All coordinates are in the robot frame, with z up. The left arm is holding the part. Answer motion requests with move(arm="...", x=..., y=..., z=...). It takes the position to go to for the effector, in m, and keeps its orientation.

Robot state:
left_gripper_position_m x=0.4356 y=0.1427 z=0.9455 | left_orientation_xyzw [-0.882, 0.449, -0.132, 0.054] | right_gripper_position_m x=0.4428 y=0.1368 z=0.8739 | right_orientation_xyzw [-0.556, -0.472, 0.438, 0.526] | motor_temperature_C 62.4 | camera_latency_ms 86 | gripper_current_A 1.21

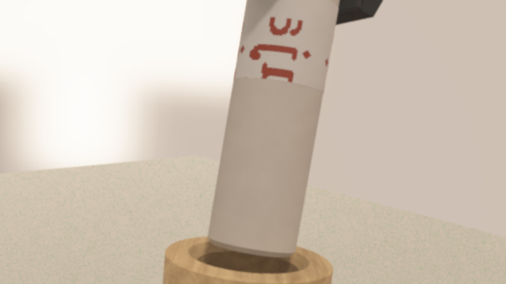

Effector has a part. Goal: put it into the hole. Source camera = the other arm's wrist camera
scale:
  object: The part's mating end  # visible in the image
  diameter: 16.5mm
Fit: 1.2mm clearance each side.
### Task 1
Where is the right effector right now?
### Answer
x=0.4428 y=0.1368 z=0.8739

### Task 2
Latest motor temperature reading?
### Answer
62.4 C
